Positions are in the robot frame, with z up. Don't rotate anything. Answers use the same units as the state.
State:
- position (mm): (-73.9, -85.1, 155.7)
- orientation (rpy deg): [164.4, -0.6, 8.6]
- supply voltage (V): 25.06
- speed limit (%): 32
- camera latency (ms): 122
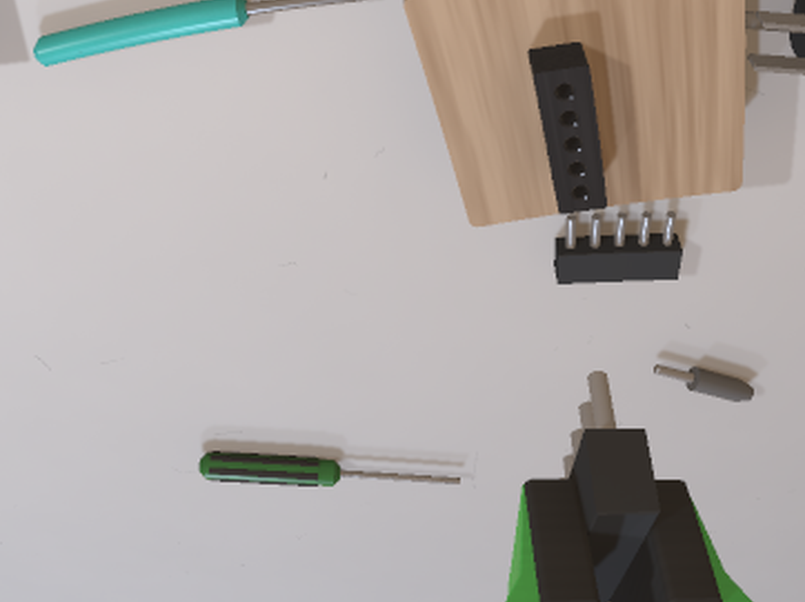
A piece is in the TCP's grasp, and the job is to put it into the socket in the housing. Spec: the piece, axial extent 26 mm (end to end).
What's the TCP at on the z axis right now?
155.7
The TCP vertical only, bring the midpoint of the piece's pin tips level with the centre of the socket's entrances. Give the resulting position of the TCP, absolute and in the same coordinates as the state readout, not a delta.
(-73.9, -85.1, 67.2)
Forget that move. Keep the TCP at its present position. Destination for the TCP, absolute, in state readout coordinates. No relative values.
(-73.9, -85.1, 155.7)
